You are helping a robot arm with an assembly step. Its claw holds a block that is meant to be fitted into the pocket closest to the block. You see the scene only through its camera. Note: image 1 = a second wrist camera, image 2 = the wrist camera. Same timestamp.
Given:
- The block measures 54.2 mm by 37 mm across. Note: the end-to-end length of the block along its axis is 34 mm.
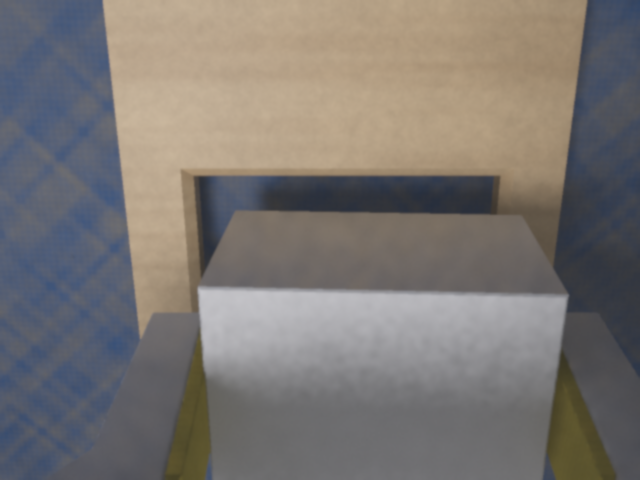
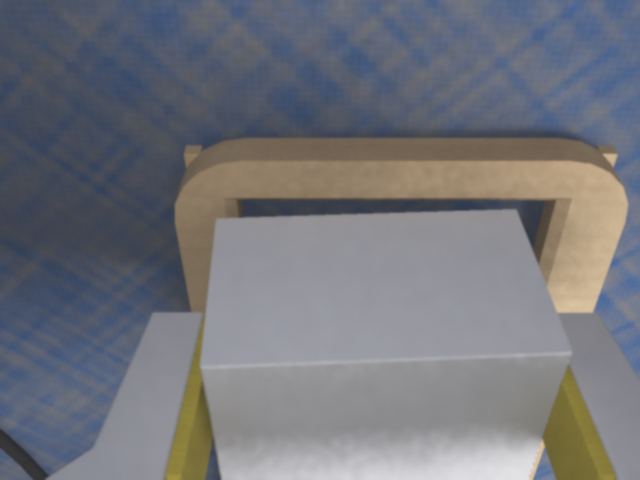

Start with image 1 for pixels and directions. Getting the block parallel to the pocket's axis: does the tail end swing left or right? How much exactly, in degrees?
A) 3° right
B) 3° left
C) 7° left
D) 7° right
A

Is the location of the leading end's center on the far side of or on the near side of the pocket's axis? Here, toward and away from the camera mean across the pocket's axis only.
Far side

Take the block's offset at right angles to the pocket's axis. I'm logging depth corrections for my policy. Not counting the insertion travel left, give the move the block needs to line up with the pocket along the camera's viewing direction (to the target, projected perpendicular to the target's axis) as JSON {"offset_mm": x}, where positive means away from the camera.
{"offset_mm": -3.8}

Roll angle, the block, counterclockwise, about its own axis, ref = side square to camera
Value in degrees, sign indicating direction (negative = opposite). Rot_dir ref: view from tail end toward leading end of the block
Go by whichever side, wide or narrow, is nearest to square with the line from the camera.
-3

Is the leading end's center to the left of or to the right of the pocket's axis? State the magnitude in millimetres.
Right, 5.3 mm

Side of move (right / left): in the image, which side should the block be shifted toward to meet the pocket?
Left
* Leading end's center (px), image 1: x=374, y=299
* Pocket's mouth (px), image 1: x=346, y=278
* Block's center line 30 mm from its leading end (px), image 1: x=377, y=384
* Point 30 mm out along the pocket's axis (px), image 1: x=350, y=357
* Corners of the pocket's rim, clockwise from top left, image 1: x=191, y=178, x=502, y=178, x=484, y=369, x=205, y=369
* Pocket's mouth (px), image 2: x=390, y=287
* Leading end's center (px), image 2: x=363, y=285
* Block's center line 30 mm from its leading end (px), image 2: x=379, y=413
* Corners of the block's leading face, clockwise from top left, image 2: x=216, y=217, x=515, y=208, x=486, y=342, x=234, y=351
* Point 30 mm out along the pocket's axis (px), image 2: x=402, y=412
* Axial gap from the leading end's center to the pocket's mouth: 2.6 mm
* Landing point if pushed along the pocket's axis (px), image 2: x=363, y=276
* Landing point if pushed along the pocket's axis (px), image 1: x=374, y=293

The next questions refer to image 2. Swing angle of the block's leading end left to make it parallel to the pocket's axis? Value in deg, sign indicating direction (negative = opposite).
-3
